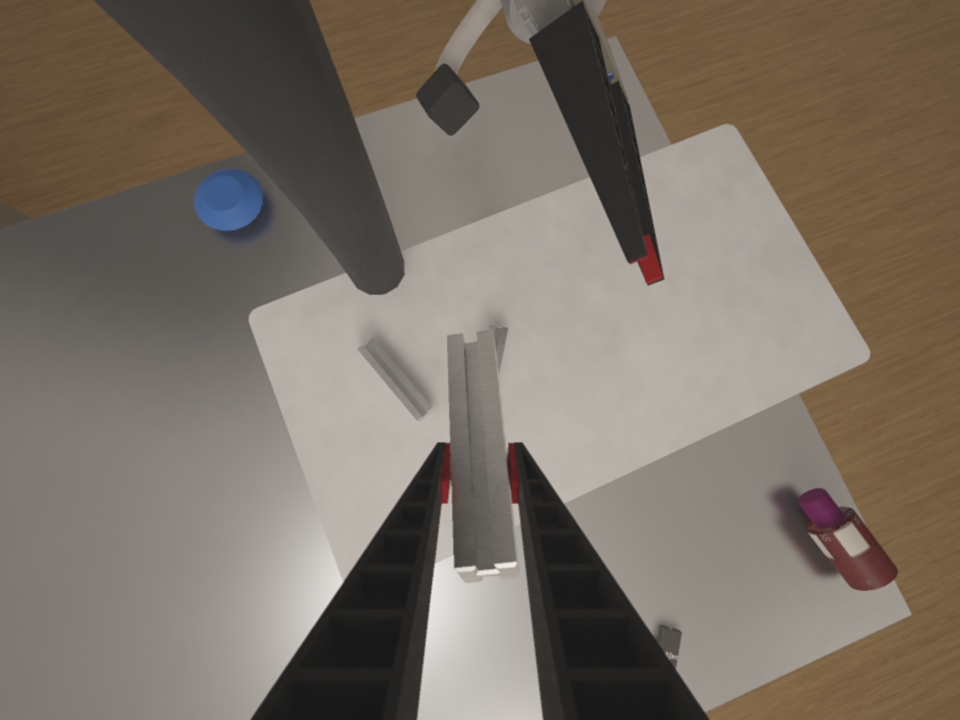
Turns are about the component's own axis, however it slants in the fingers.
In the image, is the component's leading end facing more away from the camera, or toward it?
Away

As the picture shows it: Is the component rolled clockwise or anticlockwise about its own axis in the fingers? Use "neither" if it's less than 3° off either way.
Anticlockwise

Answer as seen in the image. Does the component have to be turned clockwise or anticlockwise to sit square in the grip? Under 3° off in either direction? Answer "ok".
Clockwise

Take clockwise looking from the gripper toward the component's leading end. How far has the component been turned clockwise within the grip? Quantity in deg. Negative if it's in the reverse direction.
-7.0
